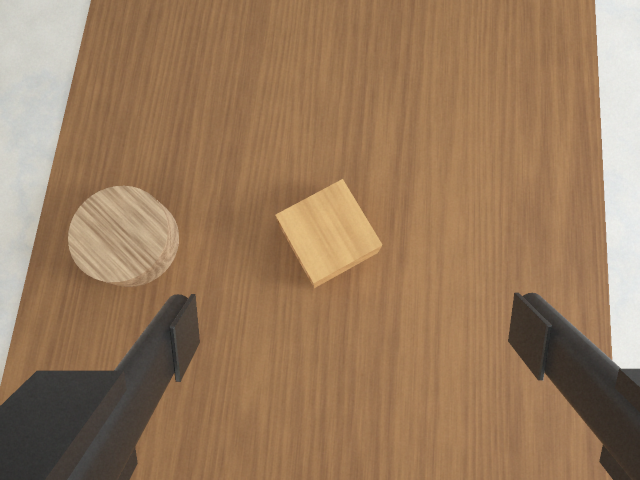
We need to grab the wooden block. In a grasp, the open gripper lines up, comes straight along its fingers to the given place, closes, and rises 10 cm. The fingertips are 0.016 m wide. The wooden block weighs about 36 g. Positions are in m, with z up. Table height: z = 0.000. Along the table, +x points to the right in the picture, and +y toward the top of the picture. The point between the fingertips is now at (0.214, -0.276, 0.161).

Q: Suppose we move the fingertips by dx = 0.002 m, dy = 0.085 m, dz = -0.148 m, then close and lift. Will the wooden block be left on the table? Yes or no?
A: No

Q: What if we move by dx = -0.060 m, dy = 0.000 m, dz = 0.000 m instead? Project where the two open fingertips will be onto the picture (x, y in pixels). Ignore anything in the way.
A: (2, 318) and (314, 317)

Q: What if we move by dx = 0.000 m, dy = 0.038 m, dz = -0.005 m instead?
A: (208, 204) and (493, 203)

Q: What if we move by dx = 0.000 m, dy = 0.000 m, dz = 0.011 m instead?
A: (187, 316) and (526, 314)

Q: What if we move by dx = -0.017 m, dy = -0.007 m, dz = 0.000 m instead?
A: (141, 342) and (457, 341)

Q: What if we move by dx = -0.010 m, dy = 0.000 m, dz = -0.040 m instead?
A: (197, 324) and (442, 323)

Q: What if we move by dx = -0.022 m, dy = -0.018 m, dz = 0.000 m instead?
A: (119, 379) and (441, 378)
